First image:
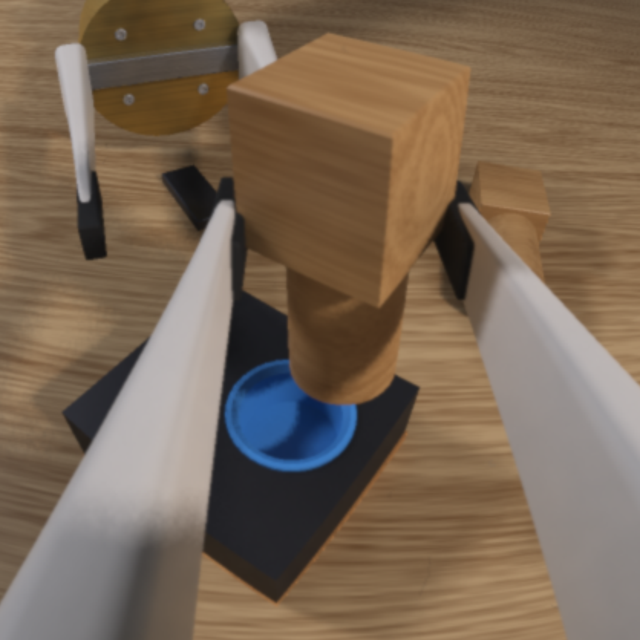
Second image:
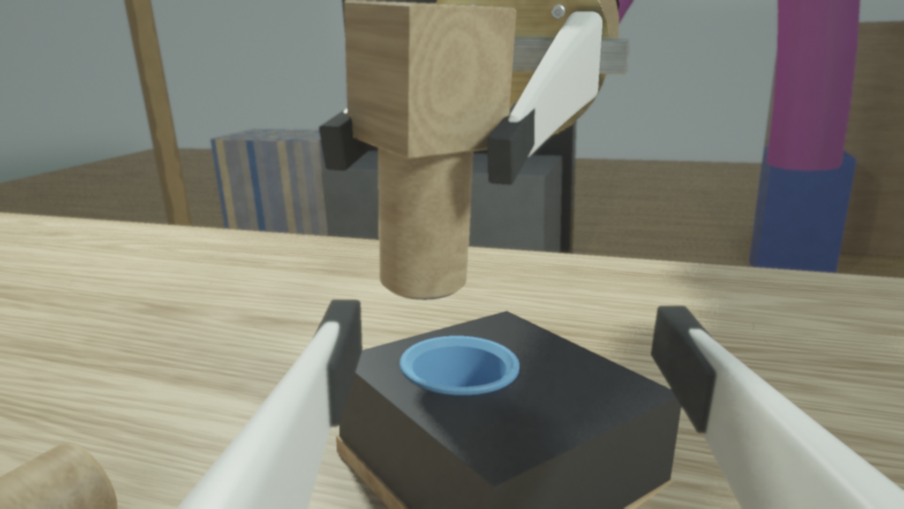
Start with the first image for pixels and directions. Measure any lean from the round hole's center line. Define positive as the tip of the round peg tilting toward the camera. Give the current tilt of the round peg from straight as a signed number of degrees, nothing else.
5
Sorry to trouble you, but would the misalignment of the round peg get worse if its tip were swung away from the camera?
No
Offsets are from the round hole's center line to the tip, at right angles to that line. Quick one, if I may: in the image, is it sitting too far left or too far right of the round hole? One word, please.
right
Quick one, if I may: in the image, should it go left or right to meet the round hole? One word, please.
left
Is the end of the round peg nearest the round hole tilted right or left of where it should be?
right
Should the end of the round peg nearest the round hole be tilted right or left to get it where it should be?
left
